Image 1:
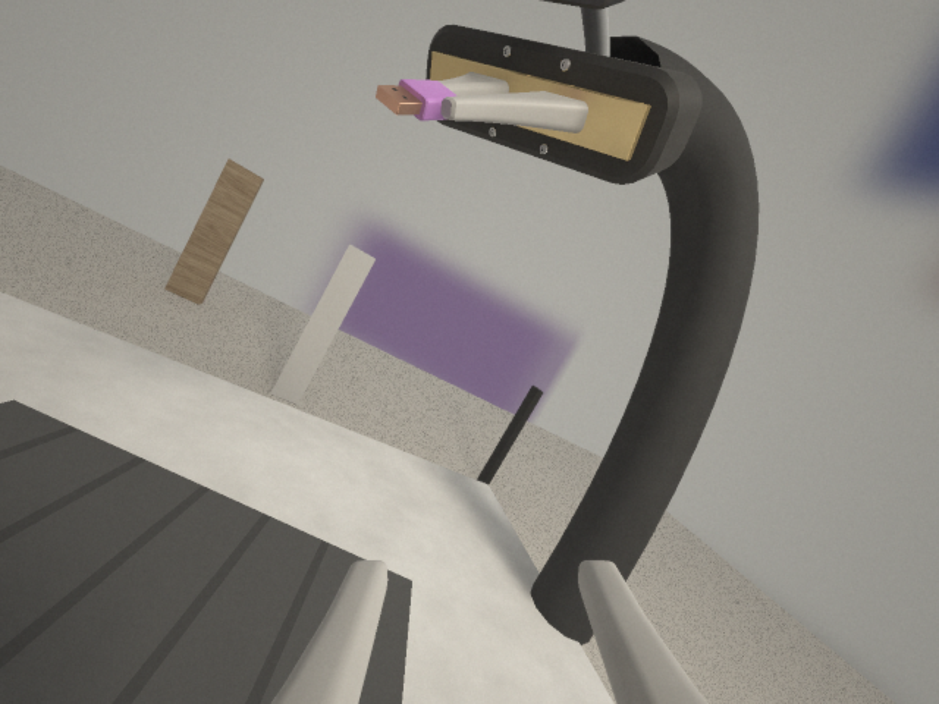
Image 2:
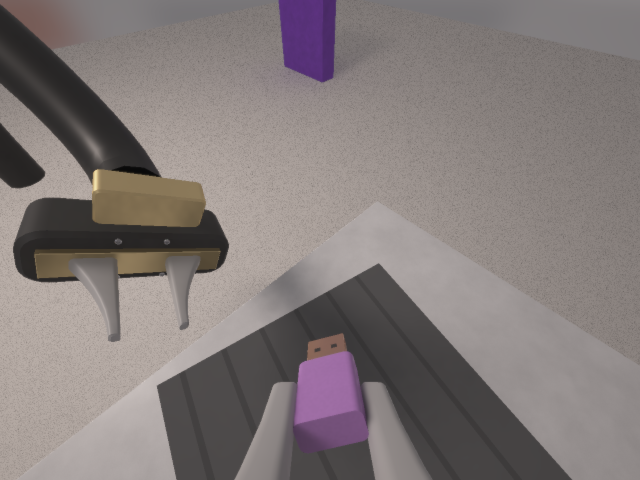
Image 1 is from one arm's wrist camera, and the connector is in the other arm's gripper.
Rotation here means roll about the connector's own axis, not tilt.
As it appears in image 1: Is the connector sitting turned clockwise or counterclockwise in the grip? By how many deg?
16° clockwise

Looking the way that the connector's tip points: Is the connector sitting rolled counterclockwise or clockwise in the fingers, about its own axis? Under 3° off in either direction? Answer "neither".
counterclockwise

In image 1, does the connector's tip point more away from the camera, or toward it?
toward

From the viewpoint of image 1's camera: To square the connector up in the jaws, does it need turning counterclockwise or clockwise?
counterclockwise

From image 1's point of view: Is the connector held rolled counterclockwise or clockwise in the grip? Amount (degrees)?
16° clockwise
